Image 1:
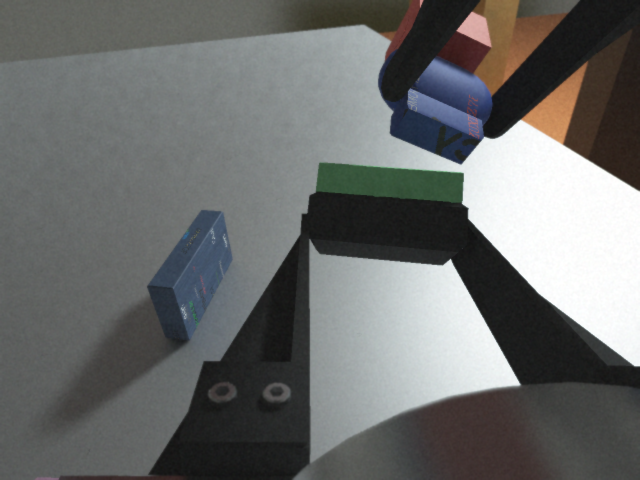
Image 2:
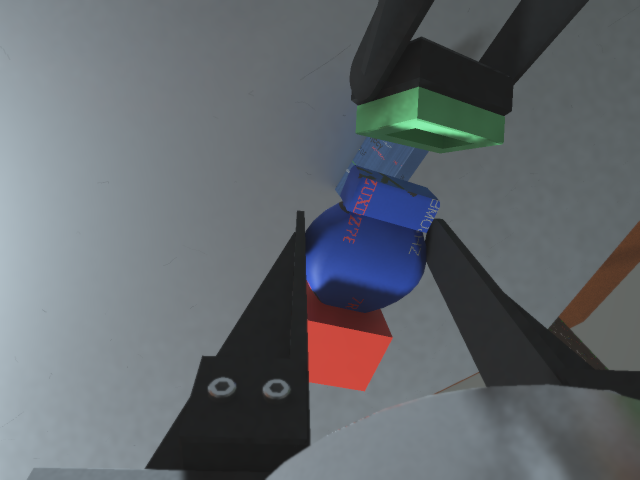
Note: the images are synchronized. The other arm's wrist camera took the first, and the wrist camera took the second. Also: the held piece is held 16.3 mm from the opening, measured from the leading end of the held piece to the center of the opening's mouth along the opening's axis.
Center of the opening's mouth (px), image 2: [430, 139]
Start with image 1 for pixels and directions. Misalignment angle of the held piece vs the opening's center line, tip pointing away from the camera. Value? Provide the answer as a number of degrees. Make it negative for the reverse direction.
-29
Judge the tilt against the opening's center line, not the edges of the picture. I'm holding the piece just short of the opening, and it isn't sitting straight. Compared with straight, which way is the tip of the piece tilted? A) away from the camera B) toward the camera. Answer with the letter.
B
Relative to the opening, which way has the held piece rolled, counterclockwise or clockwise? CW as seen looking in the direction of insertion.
Counterclockwise
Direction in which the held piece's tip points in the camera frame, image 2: [0.34, -0.85, -0.40]
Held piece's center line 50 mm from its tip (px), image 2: [340, 307]
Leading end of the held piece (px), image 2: [396, 182]
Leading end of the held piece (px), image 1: [436, 138]
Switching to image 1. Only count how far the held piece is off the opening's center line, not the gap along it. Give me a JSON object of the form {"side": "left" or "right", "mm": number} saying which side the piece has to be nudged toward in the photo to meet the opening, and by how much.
{"side": "left", "mm": 14.5}
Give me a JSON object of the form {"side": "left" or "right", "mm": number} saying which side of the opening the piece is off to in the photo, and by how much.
{"side": "right", "mm": 14.5}
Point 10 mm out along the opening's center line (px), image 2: [428, 169]
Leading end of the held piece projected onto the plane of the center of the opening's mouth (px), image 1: [433, 184]
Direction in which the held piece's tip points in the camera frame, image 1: [-0.15, 0.75, -0.64]
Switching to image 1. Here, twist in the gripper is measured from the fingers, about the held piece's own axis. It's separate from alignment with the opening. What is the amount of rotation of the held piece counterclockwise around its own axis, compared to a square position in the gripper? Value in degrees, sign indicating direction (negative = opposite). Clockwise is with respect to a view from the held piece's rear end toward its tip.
-6
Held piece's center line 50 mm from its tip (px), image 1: [434, 62]
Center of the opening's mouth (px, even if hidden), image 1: [388, 181]
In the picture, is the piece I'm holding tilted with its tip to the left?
No
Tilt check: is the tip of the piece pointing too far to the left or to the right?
right
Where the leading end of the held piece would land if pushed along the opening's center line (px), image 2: [399, 131]
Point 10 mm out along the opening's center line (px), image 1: [390, 152]
